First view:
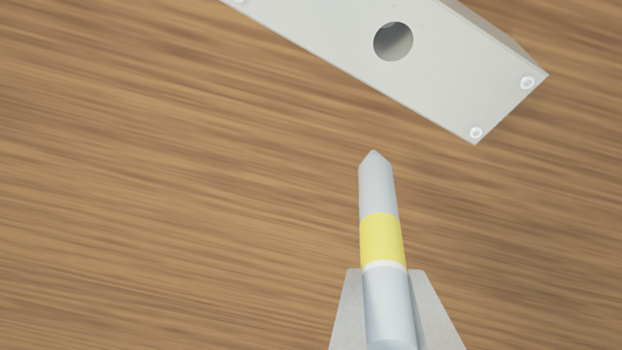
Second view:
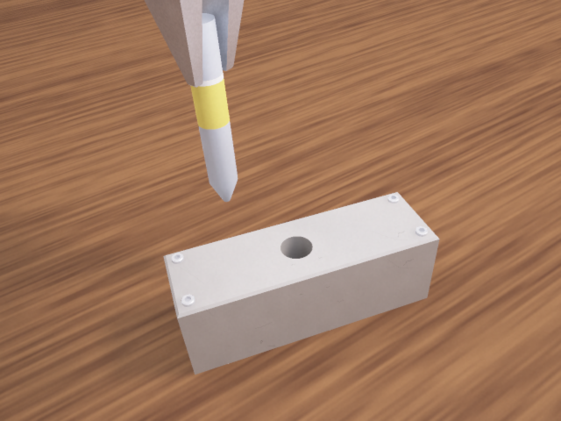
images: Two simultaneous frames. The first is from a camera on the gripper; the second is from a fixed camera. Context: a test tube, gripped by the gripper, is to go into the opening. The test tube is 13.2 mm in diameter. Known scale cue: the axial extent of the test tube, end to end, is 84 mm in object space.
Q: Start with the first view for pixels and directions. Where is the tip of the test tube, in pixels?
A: (373, 153)
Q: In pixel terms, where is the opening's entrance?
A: (393, 42)
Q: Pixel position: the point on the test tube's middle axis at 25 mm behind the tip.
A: (376, 192)
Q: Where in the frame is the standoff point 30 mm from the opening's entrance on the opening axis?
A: (402, 79)
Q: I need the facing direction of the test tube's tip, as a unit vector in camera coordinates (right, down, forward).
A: [0.09, -0.64, 0.76]
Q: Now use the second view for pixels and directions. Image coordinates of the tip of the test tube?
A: (226, 199)
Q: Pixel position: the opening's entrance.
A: (296, 247)
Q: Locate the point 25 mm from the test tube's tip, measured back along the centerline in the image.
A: (219, 155)
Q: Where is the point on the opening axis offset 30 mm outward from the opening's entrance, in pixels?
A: (293, 191)
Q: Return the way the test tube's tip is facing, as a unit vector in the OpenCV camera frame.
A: [0.06, 0.77, 0.64]
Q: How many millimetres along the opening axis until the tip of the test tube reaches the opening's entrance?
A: 2 mm
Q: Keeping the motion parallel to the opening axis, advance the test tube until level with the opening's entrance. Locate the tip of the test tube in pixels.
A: (227, 203)
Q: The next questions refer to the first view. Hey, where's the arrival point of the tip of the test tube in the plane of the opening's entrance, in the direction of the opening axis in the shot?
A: (373, 150)
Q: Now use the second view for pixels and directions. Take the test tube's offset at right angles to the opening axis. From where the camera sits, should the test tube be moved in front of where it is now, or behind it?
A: in front
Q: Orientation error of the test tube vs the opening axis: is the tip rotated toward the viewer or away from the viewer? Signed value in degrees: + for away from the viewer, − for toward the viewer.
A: 0
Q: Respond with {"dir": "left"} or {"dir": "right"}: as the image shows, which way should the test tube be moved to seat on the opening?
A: {"dir": "right"}
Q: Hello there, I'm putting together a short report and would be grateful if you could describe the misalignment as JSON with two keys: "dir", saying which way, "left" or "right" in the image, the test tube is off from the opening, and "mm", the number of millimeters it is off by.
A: {"dir": "left", "mm": 28}
